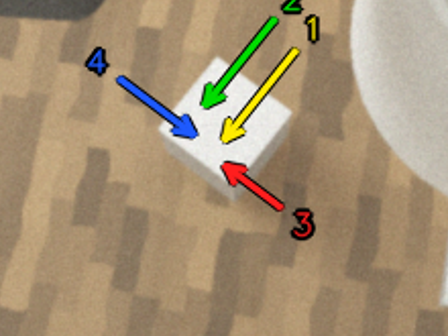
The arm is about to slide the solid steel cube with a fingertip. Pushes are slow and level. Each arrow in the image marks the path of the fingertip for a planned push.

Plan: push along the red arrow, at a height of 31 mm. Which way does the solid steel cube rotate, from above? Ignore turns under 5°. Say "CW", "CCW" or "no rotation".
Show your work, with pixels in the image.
The push goes from (280, 207) to (225, 166).
In the image, it goes mostly left.
The center of mass is at (226, 132). Projected to the push's height, it's at (225, 127).
The push's line passes below the center of mass.
Pushing left, below the center of mass, turns it clockwise.
Answer: CW
